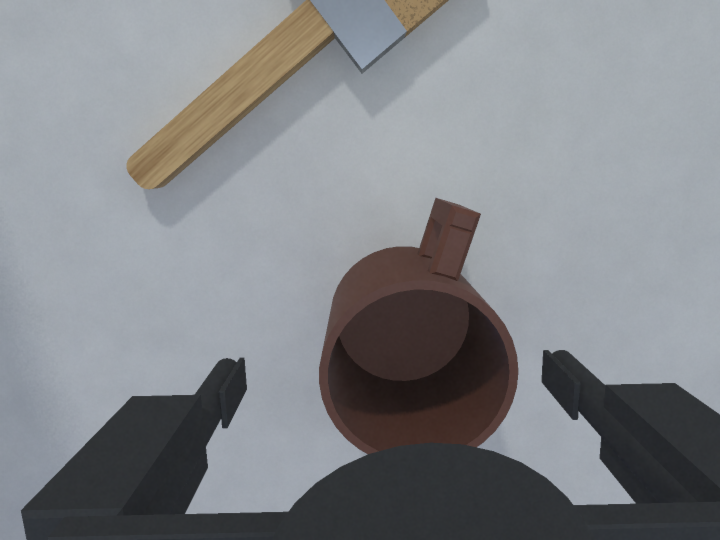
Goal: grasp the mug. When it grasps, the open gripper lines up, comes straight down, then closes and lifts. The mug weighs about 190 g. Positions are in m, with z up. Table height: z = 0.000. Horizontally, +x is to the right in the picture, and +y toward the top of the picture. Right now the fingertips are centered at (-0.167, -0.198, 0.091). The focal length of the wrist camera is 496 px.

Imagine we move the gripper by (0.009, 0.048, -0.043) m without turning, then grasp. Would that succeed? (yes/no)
yes
